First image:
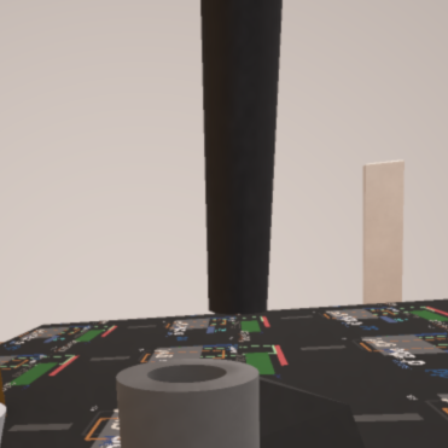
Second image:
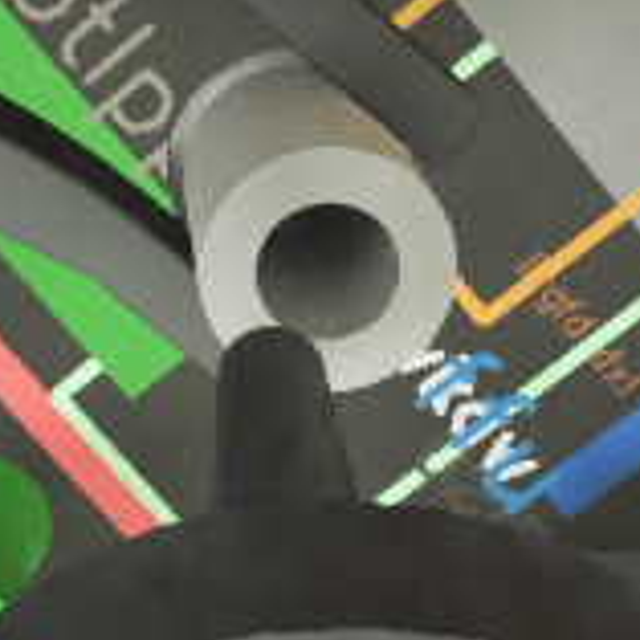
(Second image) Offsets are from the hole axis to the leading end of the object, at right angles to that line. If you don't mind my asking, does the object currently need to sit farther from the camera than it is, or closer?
closer
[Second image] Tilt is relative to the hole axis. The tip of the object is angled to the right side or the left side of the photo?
It is angled to the right side.
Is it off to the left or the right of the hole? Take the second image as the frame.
left
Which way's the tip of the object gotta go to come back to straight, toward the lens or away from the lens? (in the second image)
Toward
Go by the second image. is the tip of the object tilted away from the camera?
yes
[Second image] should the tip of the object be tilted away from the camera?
no
